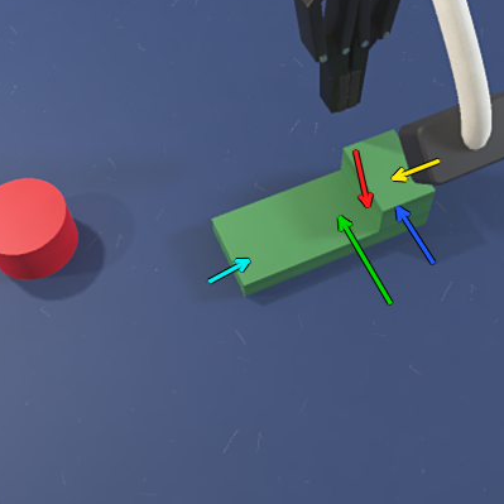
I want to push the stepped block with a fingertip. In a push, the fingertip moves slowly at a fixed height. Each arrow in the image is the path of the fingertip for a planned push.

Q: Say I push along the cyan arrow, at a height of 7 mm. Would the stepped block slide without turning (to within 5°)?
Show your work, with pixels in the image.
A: The push goes from (210, 281) to (247, 261).
In the image, it goes mostly right.
The center of mass is at (340, 208). Projected to the push's height, it's at (339, 214).
The push's line passes through the center of mass.
Pushing right, through the center of mass, slides it with almost no turn.
Answer: Yes.
